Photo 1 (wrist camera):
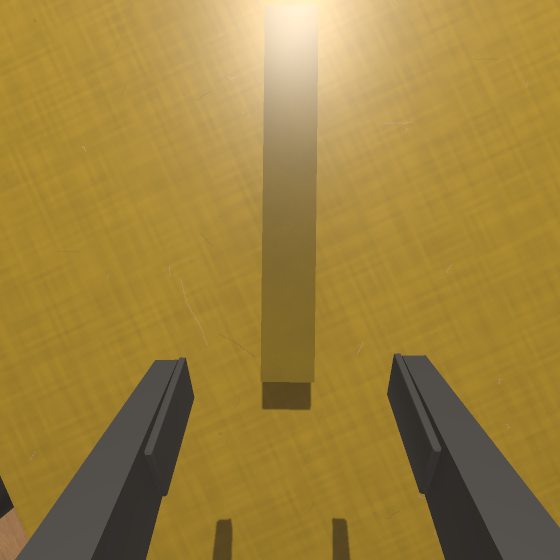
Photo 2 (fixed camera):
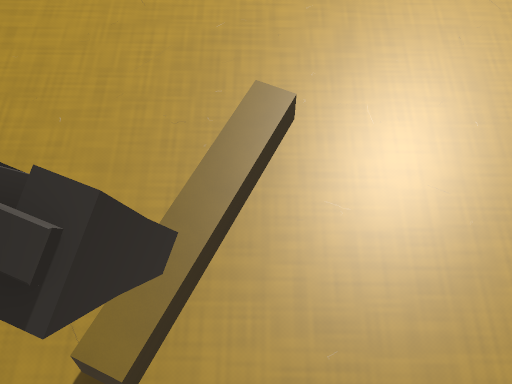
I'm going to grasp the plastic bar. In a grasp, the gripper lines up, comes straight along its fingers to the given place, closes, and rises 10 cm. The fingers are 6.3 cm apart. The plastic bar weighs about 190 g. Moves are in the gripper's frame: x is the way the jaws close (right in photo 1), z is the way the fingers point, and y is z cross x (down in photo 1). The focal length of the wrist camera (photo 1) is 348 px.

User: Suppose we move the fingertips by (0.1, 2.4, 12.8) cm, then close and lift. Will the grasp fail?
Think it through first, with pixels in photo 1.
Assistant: Open fingertips: (241, 261) and (335, 259)
Their height above the table: 0.9 cm
Way in: clear.
The fingers overlap it by 2.6 cm from their tips.
Width at the pads: 3.3 cm
Once gripped, the pads press on it head-on.
Weight: about 190 g
Center of mass: (289, 198)
The pads can hold that.
Answer: No.
